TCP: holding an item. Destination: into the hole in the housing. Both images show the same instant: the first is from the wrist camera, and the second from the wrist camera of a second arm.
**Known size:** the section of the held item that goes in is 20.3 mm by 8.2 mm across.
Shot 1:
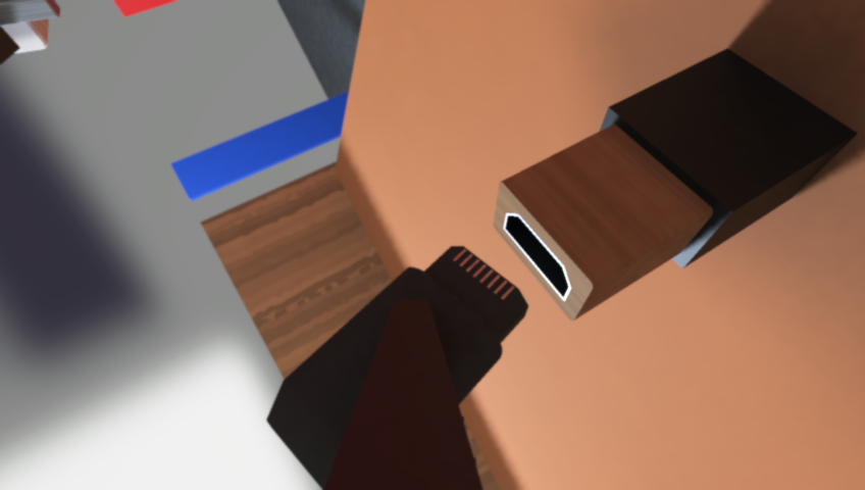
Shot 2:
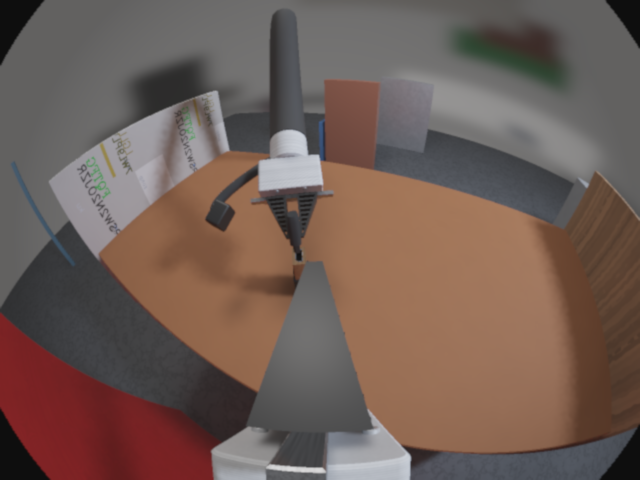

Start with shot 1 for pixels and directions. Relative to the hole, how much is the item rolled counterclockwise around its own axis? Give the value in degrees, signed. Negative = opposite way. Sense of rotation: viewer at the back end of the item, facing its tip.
0

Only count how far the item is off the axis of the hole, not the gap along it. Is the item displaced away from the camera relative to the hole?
No

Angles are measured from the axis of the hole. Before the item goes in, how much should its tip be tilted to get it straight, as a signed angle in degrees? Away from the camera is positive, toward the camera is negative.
-6°

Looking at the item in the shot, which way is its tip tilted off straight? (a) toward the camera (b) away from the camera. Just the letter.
b

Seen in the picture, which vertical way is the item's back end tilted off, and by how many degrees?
Down, 14°

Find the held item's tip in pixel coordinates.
(488, 276)

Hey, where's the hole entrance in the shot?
(536, 251)

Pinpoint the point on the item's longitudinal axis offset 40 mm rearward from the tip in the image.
(338, 427)

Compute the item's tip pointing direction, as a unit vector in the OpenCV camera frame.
[0.69, -0.62, 0.38]

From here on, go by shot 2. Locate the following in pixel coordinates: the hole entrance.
(298, 255)

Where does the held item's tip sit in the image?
(296, 249)

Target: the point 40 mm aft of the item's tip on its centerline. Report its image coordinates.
(292, 219)

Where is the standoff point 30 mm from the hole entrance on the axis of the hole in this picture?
(296, 238)

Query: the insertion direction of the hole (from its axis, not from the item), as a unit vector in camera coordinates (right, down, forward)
[0.02, 0.73, 0.69]

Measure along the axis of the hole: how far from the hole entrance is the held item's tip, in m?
0.0123 m

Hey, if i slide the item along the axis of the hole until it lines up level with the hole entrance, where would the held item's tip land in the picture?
(297, 255)

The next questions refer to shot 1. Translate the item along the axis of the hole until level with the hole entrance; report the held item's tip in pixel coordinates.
(537, 248)
